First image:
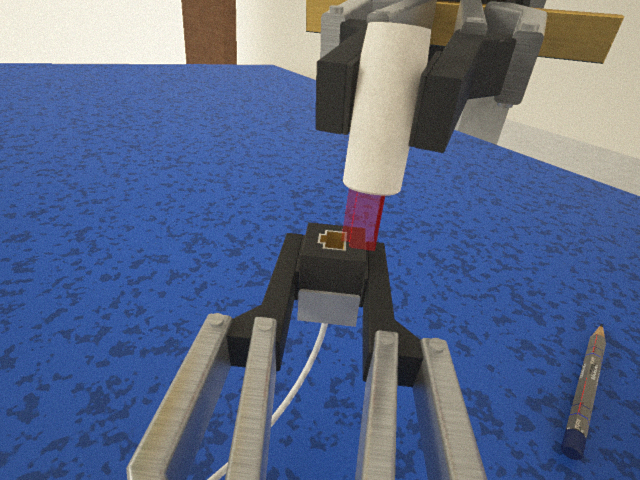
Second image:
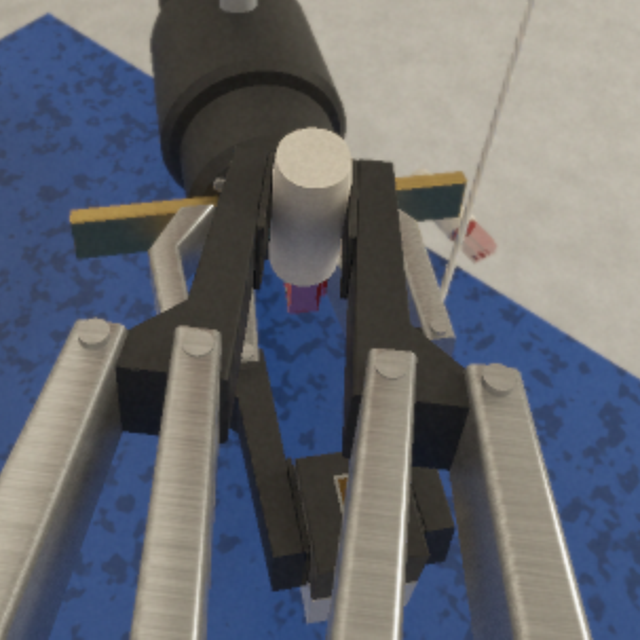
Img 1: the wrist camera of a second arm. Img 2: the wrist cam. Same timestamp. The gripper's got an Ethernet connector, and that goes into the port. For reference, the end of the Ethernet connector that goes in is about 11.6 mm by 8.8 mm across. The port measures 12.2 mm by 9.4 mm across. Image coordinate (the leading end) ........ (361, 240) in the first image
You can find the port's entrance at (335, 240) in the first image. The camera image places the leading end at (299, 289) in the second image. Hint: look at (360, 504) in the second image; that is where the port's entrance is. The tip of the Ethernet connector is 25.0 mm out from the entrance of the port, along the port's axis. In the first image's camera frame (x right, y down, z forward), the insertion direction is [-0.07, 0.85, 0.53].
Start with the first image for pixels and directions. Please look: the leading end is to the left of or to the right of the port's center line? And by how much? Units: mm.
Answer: right, 8.4 mm
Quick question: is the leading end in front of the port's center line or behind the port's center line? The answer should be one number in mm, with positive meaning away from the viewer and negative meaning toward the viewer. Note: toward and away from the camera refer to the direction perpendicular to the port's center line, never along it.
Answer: -39.1
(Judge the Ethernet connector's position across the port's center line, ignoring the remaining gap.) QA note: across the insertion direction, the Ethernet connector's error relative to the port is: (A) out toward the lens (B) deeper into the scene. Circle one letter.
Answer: A
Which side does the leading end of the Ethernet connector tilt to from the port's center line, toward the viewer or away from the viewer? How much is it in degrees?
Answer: toward, 8 deg
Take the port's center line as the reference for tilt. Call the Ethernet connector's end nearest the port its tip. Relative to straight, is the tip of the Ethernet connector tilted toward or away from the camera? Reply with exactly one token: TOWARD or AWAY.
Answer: TOWARD
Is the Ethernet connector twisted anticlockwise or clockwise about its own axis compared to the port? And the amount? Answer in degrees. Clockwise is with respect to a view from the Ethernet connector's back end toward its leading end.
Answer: clockwise, 2 deg
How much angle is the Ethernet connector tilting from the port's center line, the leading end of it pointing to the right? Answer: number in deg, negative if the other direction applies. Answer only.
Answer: -2
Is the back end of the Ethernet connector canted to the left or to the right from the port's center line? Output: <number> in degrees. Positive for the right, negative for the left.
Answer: +2
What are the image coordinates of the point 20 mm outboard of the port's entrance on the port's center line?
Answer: (340, 193)
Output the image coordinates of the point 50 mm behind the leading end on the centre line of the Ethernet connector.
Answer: (399, 29)
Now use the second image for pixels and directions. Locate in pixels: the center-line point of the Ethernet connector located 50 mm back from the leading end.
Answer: (313, 158)
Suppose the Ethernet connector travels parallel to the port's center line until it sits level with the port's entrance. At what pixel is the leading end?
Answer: (293, 349)
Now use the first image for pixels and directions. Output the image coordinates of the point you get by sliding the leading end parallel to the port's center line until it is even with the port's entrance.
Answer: (351, 310)
